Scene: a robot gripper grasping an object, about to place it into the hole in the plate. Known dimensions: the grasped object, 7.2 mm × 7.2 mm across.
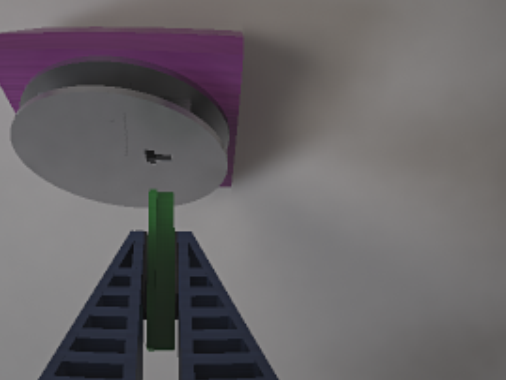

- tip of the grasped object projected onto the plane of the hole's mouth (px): [166, 161]
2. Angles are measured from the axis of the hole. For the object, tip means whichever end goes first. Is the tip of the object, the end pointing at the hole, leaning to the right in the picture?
No
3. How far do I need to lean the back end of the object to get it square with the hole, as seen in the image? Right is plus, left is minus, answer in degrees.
-7°
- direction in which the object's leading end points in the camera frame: [0.00, -0.86, 0.50]
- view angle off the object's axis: 64°
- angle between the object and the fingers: 20°
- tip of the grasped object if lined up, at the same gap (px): [153, 190]
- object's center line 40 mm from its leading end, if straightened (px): [143, 330]
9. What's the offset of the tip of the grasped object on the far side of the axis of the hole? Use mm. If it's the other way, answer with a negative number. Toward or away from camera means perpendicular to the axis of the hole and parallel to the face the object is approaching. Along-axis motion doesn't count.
1.5
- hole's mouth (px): [158, 157]
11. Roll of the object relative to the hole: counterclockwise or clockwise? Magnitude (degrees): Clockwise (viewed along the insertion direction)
Can't tell exactly from this view: probably between 10° clockwise and 26° counterclockwise. I'd look again from closer, or from another side.
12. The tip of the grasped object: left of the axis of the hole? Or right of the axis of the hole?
right
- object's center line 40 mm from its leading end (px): [160, 331]
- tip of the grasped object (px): [161, 193]
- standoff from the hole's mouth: 10.9 mm
